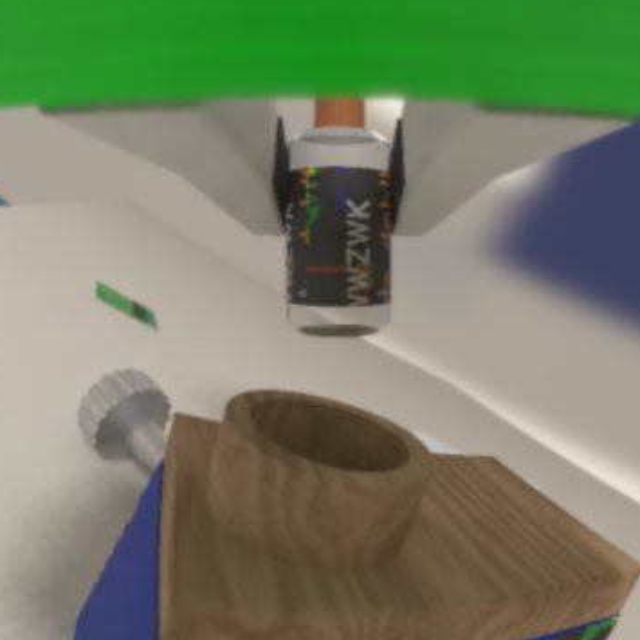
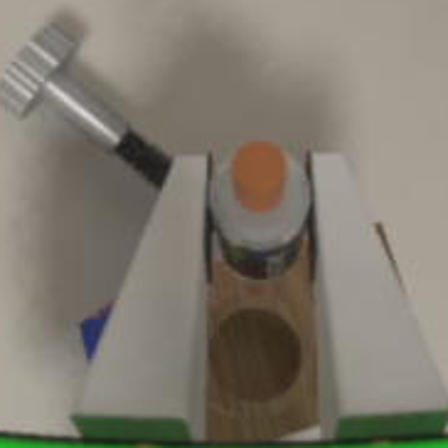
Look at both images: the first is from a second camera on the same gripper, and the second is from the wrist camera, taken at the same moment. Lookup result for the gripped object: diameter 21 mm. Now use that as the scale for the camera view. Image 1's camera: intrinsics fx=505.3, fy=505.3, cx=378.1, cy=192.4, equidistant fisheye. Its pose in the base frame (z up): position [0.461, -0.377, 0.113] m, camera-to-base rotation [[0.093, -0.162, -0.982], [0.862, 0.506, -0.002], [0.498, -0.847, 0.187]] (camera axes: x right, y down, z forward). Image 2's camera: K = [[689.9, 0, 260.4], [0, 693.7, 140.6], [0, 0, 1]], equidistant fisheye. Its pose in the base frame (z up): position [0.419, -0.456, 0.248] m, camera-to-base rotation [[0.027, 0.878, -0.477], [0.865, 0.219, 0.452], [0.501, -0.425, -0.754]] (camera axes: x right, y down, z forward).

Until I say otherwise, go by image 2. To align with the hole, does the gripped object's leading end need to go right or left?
Right
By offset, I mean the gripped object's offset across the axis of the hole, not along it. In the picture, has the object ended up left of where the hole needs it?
Yes
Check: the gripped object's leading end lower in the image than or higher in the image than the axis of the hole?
Higher
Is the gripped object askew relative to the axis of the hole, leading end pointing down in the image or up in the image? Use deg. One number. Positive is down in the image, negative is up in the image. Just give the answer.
1
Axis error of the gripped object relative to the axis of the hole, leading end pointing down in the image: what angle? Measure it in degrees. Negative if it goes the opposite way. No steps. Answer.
1
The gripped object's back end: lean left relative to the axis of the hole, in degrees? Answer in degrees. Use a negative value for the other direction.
16
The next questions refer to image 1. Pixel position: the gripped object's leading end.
(338, 330)
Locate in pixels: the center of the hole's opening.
(331, 432)
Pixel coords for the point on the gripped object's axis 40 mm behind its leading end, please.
(339, 133)
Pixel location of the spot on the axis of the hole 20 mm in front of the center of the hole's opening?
(367, 310)
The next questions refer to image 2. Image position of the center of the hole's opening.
(256, 354)
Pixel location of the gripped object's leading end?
(260, 245)
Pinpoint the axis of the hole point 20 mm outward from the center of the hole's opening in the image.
(279, 345)
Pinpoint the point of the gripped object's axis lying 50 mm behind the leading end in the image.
(259, 167)
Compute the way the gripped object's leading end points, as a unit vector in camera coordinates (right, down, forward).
[0.00, 0.43, 0.90]
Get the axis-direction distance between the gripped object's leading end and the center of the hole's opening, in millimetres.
11.2 mm
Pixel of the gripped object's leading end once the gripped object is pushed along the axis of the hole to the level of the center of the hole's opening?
(248, 256)
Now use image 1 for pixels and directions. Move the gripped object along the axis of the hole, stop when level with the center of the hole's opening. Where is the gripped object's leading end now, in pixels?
(323, 381)
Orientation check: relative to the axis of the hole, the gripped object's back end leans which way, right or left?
Left
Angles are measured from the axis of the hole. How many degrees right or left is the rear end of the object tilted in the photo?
16° left.
